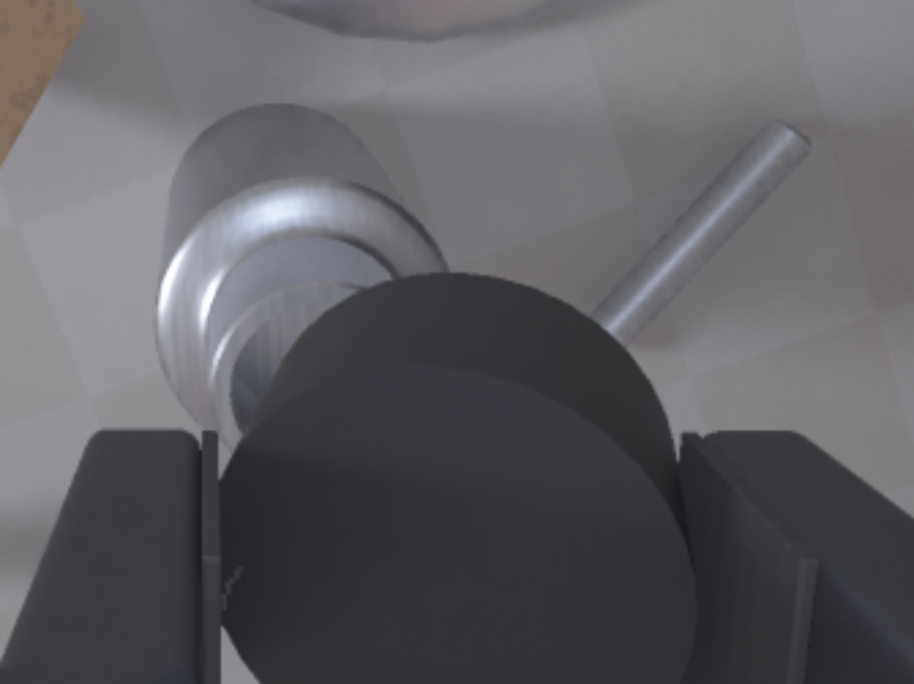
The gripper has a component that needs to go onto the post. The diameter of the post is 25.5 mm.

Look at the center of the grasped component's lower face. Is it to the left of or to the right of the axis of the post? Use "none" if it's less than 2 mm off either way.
Right

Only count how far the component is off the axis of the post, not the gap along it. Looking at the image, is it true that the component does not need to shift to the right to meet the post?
Yes

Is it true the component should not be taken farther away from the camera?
No

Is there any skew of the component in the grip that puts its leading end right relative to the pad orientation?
Yes

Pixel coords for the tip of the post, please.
(323,391)

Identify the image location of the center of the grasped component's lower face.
(459,459)

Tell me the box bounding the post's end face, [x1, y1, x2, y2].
[214, 286, 432, 492]

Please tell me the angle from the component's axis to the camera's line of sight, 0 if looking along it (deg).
29.5°

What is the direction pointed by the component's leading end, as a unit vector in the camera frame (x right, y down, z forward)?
[0.29, -0.28, 0.91]

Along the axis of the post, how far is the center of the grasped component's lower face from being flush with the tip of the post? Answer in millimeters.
44.3 mm

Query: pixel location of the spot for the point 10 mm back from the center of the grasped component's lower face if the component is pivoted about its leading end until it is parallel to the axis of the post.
(491,526)

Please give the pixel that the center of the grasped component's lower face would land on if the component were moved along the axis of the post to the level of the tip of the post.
(375,283)

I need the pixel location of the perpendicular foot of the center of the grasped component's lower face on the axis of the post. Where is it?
(380,612)

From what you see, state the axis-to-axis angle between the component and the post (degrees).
17.1°
